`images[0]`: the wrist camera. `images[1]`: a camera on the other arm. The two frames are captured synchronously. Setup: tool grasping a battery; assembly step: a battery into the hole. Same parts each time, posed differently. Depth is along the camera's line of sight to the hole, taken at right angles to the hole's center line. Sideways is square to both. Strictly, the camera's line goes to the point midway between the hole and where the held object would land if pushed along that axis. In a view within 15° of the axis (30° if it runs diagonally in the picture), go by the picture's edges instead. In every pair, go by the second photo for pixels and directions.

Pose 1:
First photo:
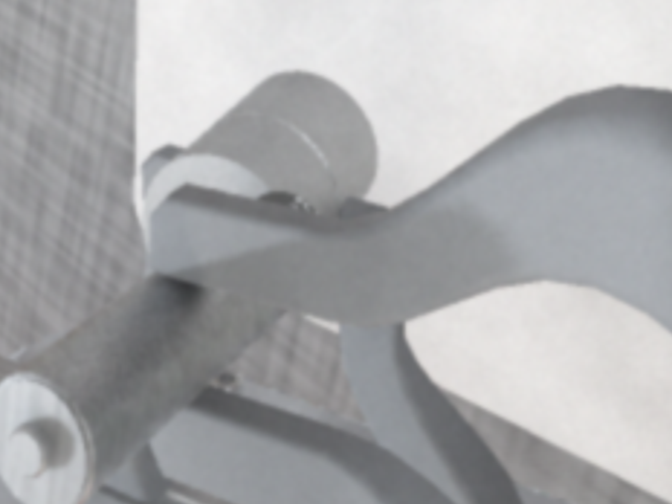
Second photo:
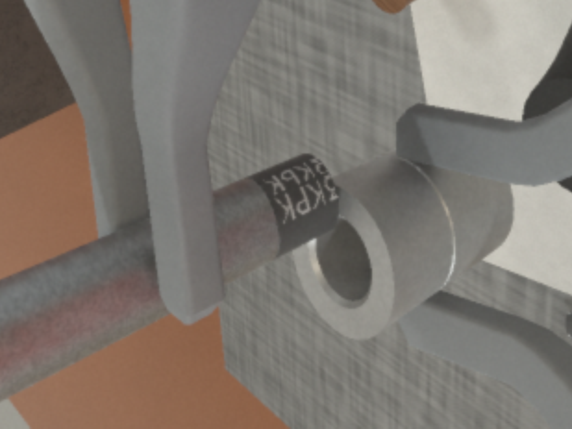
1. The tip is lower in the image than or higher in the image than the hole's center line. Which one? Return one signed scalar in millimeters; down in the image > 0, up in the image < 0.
-9.0
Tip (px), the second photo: [317, 191]

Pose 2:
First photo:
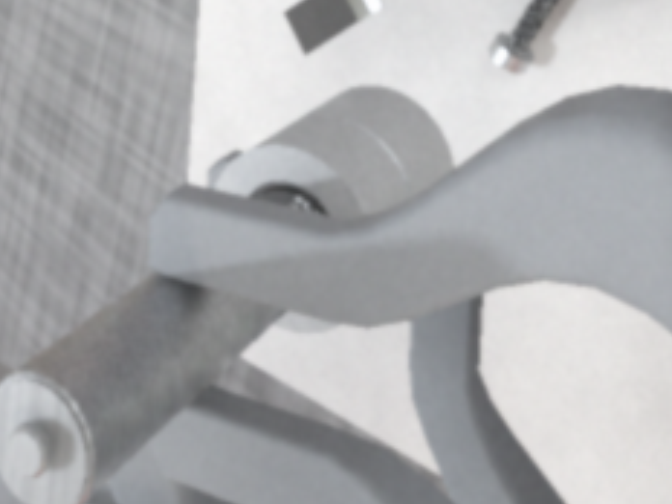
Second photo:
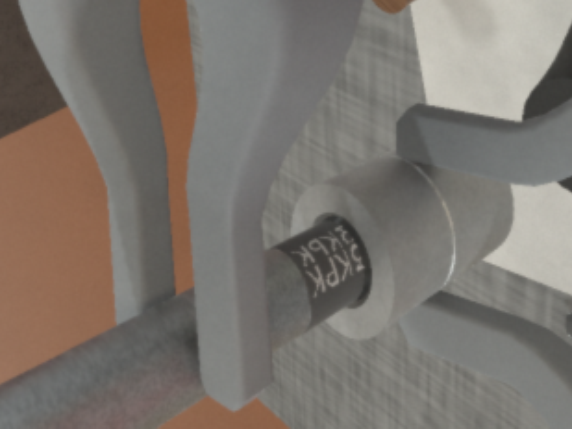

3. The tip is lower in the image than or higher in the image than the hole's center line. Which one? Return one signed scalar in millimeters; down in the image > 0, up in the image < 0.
0.0

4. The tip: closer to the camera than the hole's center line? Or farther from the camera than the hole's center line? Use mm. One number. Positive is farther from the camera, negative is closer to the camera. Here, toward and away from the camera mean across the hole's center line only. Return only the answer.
0.0
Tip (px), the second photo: [338, 260]

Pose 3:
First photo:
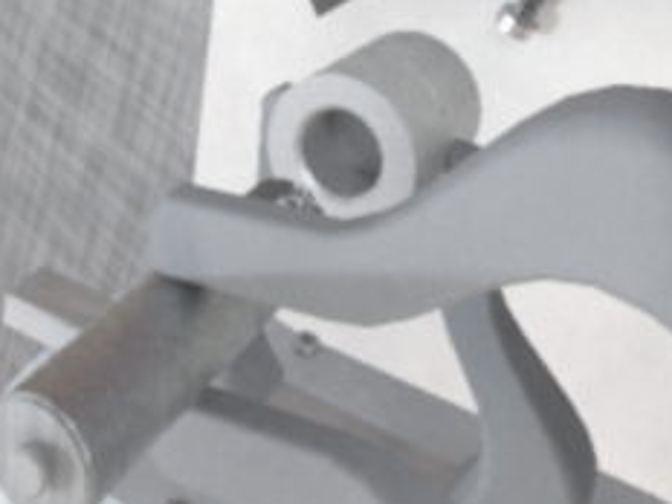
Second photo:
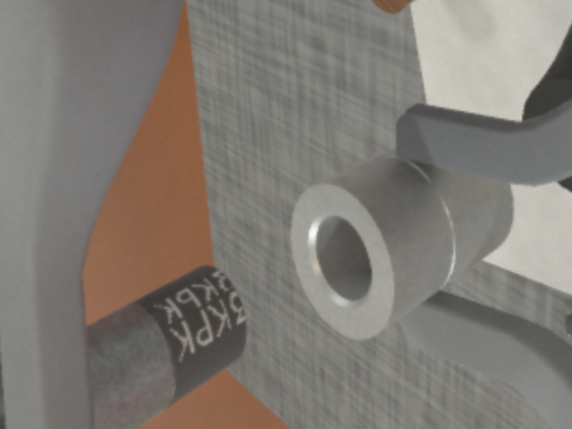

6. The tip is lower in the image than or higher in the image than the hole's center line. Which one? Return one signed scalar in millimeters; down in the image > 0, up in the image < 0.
-1.5

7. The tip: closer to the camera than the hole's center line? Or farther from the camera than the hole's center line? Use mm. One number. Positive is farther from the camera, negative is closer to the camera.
-2.3
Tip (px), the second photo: [218, 312]

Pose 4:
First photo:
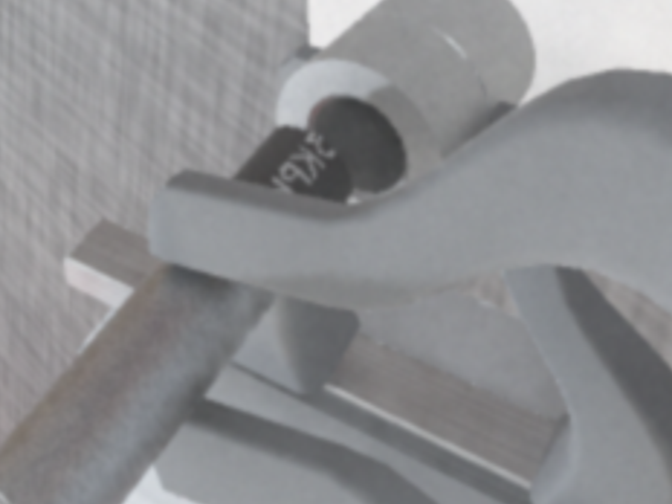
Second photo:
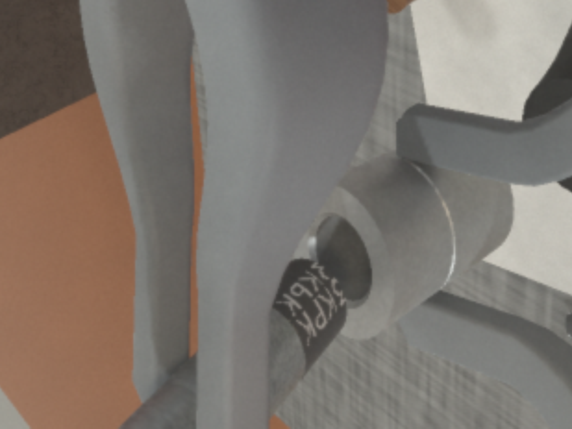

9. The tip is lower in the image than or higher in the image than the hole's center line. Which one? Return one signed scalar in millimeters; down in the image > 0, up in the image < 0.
2.2
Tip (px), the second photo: [313, 296]

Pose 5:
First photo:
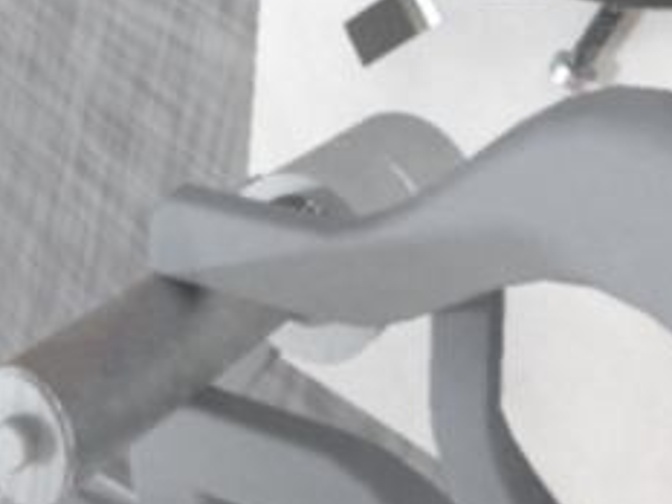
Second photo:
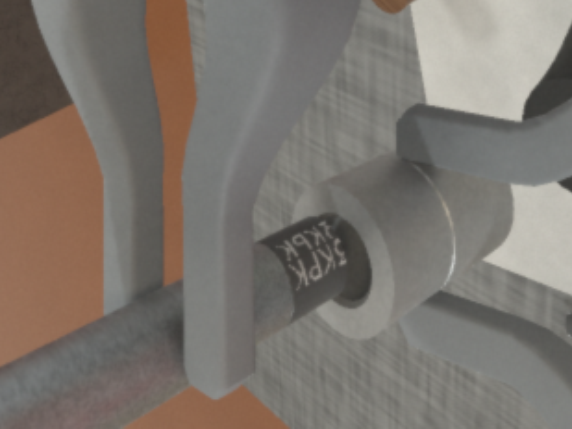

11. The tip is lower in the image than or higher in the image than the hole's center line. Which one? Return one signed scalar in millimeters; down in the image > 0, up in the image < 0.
-1.6

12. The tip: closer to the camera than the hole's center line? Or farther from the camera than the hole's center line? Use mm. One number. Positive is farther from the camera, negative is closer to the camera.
2.4
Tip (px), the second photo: [322, 255]

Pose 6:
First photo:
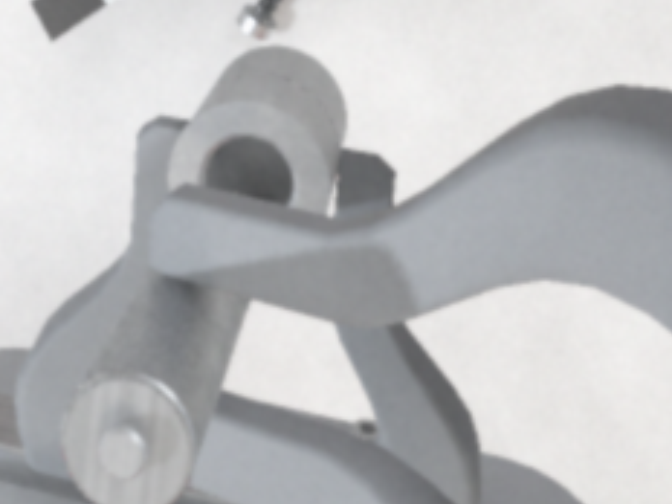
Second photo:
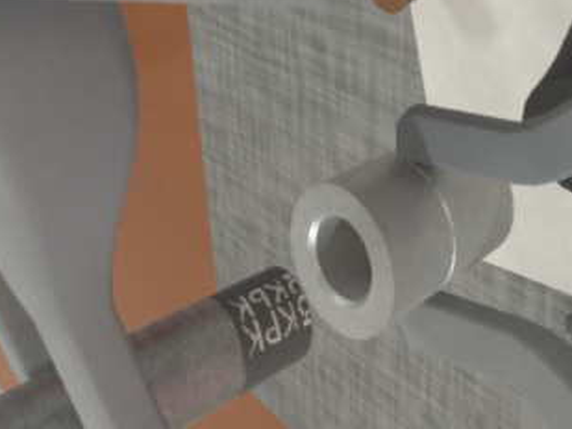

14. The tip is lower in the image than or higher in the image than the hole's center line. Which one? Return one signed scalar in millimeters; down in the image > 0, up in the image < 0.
2.1

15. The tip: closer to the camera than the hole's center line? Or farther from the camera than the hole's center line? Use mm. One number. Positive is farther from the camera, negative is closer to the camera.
-1.1
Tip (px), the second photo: [287, 310]
